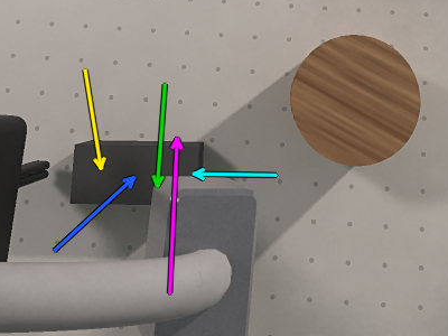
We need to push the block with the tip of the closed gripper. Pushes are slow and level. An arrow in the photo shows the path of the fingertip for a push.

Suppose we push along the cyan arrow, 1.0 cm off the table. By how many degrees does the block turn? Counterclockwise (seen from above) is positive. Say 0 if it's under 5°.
0

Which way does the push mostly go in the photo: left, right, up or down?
left

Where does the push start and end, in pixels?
From (275, 175) to (194, 173)
